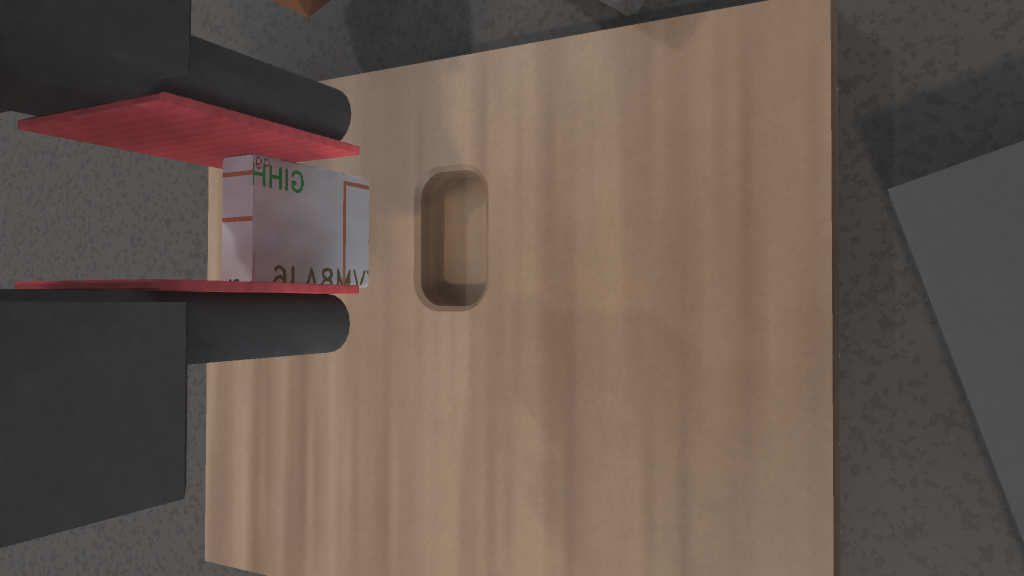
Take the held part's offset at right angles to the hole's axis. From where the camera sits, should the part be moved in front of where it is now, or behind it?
in front
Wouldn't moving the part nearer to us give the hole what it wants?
Yes
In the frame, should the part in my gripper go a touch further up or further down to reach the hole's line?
up
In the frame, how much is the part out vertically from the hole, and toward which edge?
1 mm, toward the bottom edge
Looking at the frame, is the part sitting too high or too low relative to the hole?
Too low
